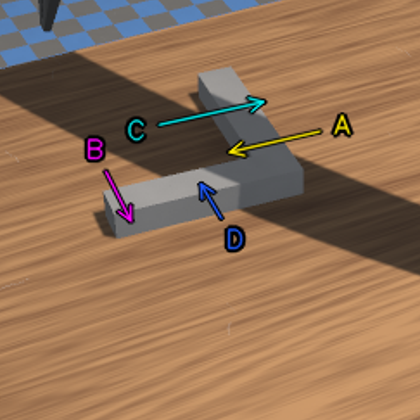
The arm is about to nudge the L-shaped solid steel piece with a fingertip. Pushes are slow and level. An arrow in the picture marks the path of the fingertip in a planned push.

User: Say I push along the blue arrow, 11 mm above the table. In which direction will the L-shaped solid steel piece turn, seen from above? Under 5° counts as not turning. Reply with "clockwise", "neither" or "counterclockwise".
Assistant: clockwise
